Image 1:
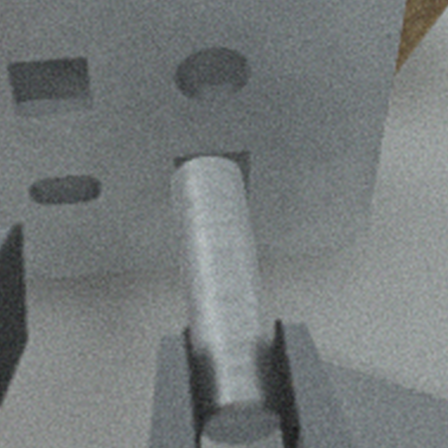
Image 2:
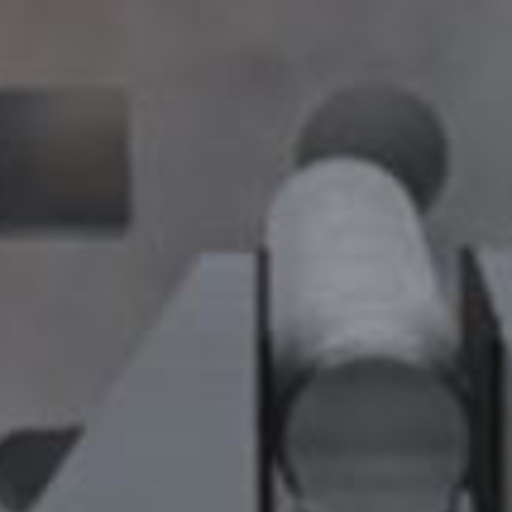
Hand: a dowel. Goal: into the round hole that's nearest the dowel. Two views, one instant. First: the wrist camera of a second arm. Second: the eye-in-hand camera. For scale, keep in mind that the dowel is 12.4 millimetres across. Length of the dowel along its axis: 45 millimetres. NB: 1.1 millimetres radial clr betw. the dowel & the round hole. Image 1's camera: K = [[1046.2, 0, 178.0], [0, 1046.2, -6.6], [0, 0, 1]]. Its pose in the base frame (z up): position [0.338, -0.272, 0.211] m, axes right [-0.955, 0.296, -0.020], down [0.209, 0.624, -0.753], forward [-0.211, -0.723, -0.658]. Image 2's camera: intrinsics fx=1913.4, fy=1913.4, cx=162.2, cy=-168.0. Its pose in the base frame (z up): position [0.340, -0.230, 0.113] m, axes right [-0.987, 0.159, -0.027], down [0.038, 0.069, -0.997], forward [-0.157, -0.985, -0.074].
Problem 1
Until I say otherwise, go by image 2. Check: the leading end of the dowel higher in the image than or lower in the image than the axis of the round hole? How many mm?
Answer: higher, 0.1 mm
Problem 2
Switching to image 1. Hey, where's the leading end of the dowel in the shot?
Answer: [206, 176]
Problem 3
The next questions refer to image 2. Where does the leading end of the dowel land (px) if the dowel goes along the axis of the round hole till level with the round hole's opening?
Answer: [331, 157]
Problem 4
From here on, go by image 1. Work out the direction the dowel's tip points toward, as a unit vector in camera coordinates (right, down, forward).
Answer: [-0.09, -0.66, 0.75]
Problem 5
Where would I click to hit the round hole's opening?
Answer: [212, 74]
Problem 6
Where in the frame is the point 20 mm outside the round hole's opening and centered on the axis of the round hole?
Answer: [225, 155]
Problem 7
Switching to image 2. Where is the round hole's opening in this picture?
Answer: [373, 158]
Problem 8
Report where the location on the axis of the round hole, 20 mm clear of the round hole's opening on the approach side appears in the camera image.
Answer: [387, 216]
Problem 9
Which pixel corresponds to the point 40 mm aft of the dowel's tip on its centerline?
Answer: [371, 413]
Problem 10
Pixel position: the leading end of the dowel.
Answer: [342, 229]
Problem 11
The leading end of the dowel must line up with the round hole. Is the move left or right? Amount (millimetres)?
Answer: right, 4.0 mm
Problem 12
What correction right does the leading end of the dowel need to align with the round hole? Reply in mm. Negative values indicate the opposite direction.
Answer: 4.0
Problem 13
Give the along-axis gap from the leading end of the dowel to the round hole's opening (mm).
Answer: 24.5 mm
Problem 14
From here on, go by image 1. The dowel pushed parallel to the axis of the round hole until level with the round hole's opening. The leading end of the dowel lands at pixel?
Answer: [191, 76]
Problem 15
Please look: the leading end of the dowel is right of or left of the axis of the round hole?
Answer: left
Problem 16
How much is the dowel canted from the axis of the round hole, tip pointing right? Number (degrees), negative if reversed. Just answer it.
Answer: 0
